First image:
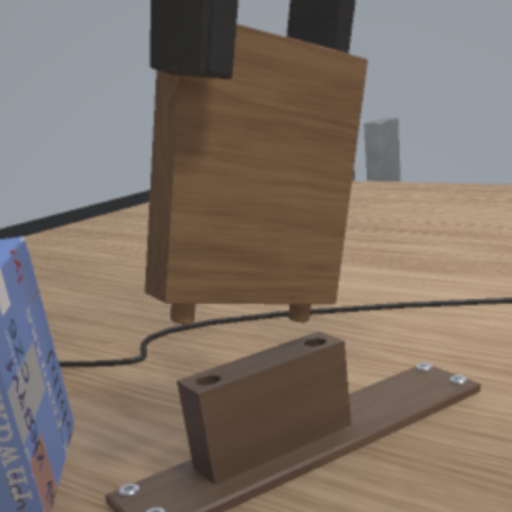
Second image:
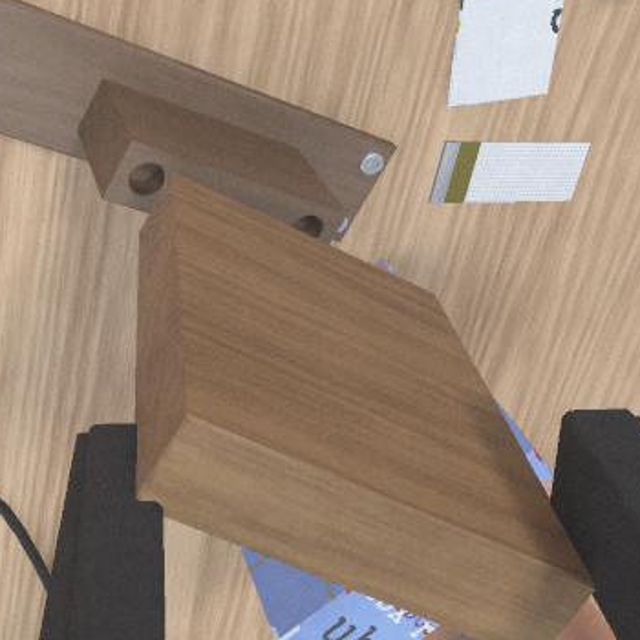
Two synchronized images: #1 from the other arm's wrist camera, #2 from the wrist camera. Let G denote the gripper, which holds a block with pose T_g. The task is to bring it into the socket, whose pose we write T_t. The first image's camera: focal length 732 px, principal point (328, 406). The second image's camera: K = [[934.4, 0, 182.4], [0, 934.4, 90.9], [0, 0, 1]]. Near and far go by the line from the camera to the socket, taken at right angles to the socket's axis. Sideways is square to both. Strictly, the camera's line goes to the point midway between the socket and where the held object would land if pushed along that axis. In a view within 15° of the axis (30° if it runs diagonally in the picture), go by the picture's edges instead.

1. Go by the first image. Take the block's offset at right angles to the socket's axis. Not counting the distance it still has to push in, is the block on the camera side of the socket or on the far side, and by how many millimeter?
On the camera side, 4.3 mm.
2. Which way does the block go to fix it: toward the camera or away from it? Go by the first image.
Away from the camera, 4.3 mm.
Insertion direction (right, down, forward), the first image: [0.08, 0.90, 0.44]
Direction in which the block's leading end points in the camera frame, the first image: [-0.13, 0.95, 0.29]
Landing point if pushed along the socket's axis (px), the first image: (250, 367)
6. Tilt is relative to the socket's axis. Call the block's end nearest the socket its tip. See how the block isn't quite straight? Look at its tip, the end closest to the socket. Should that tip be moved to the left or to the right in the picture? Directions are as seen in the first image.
Right
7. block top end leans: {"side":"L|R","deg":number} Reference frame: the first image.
{"side":"R","deg":13}
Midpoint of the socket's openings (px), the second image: (230, 206)
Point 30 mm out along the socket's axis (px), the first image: (250, 258)
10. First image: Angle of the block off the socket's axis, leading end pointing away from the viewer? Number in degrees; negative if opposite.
-7
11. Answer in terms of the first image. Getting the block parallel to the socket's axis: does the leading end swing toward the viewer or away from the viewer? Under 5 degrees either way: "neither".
Away
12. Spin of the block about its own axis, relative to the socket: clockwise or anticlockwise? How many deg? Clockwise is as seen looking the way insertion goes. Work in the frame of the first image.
1 degree clockwise
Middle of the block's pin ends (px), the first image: (243, 321)
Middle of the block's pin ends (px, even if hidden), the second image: (284, 246)
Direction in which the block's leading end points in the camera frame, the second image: [-0.03, -0.31, 0.95]
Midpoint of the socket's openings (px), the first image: (263, 359)
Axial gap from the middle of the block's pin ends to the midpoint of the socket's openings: 13.9 mm
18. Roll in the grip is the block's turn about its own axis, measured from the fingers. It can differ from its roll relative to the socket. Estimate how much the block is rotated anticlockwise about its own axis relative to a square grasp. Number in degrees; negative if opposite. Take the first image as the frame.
-28
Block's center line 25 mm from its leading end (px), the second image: (306, 320)
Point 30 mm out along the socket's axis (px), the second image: (285, 299)
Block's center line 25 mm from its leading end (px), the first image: (252, 229)
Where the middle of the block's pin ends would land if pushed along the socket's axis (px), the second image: (259, 207)
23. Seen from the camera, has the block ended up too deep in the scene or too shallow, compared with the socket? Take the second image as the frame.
Too deep
